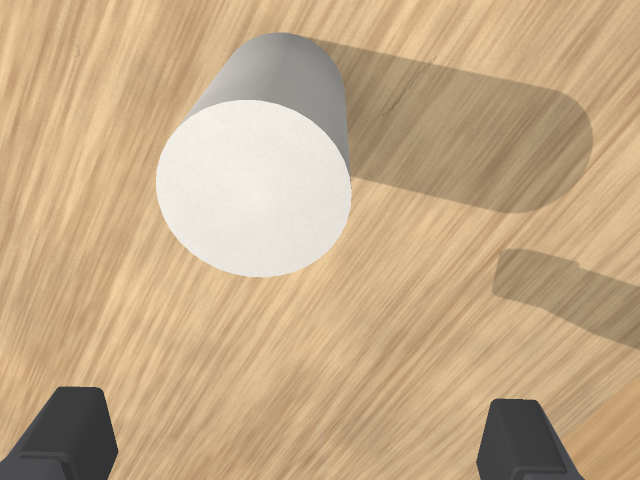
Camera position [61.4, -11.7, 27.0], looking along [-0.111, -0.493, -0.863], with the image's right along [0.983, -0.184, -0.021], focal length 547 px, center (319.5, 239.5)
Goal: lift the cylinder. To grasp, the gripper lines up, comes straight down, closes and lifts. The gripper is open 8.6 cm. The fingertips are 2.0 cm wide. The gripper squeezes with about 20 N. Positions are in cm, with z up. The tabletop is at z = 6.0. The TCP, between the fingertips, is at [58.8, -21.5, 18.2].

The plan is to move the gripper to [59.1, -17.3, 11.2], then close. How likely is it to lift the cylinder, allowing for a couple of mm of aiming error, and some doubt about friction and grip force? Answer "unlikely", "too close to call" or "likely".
likely
